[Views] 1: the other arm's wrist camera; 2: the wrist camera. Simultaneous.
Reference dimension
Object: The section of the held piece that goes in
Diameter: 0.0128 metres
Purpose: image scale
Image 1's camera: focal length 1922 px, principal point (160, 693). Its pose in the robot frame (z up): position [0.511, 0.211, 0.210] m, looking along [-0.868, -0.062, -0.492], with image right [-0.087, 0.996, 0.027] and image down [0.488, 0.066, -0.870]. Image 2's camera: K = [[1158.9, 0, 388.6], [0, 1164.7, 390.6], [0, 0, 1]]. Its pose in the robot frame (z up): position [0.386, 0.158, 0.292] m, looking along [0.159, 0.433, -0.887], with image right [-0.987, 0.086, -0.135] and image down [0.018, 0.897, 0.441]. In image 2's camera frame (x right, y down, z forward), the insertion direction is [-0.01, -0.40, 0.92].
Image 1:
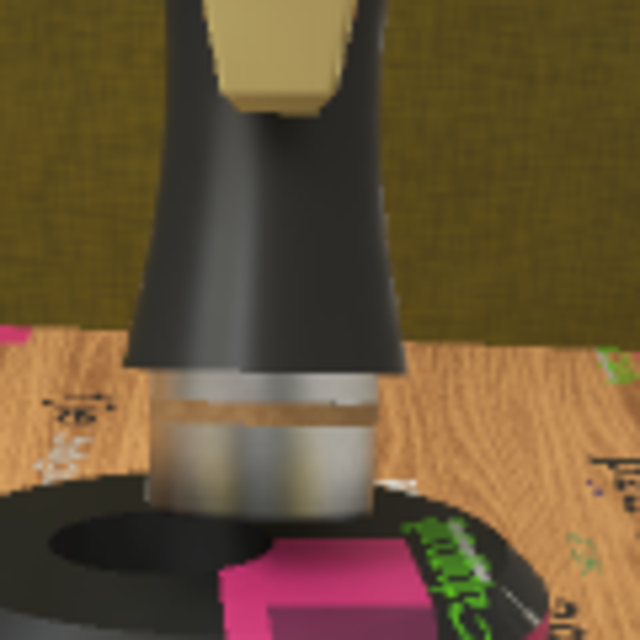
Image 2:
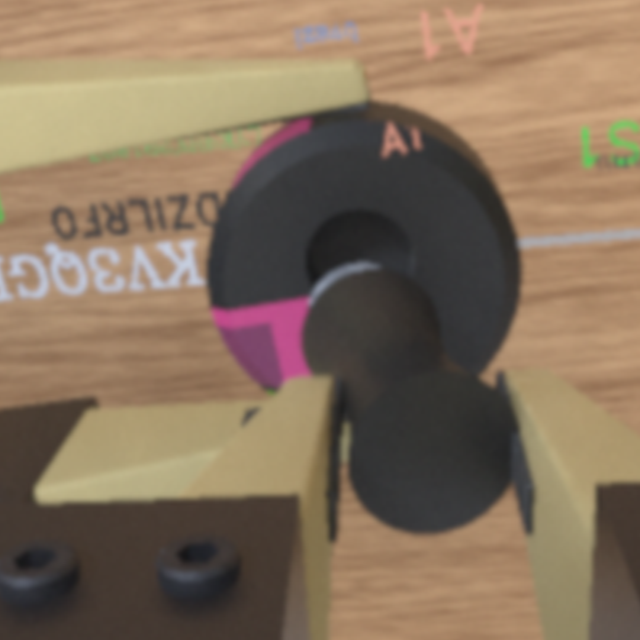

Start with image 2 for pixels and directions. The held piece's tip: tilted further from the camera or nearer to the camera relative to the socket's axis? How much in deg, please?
Further, 1°
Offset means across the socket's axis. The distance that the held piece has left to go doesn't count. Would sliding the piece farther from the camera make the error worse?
Yes
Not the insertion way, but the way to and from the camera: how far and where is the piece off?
5.7 mm too far from the camera
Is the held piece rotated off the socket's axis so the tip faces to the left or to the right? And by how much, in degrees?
Left, 11°
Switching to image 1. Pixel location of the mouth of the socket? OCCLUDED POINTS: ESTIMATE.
(160, 541)
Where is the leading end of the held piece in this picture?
(260, 514)
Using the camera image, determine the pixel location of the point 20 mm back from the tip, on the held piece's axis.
(271, 149)
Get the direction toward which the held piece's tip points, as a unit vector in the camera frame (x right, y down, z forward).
[-0.02, 0.98, 0.17]
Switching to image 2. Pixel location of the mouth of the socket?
(359, 263)
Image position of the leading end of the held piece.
(358, 314)
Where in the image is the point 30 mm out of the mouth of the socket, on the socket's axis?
(356, 357)
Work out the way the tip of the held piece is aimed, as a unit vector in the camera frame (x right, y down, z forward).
[-0.20, -0.38, 0.90]
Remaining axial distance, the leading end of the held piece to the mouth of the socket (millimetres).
1.9 mm
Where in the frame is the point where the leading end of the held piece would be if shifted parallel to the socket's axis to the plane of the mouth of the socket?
(358, 308)
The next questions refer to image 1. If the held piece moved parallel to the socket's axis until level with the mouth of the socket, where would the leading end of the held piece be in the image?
(259, 546)
